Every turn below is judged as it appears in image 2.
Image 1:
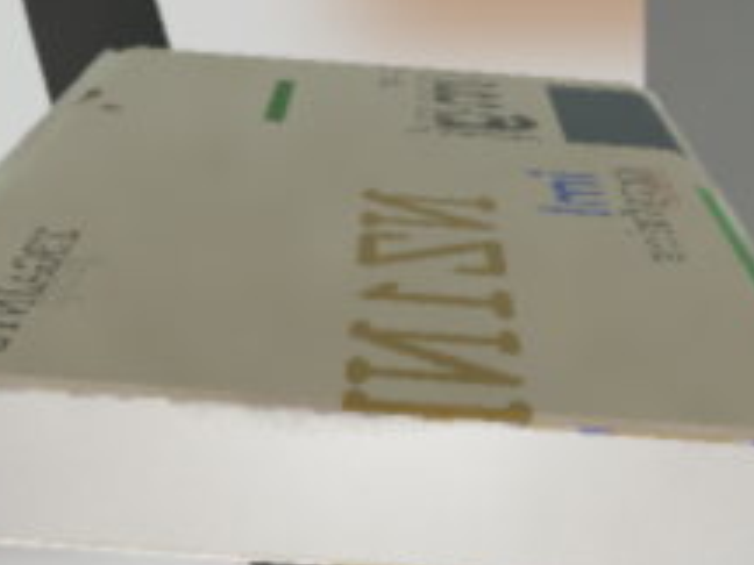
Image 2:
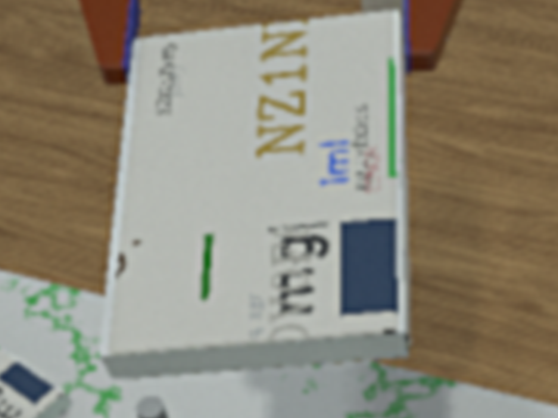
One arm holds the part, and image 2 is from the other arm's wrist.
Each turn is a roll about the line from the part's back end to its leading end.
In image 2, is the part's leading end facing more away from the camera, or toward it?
toward
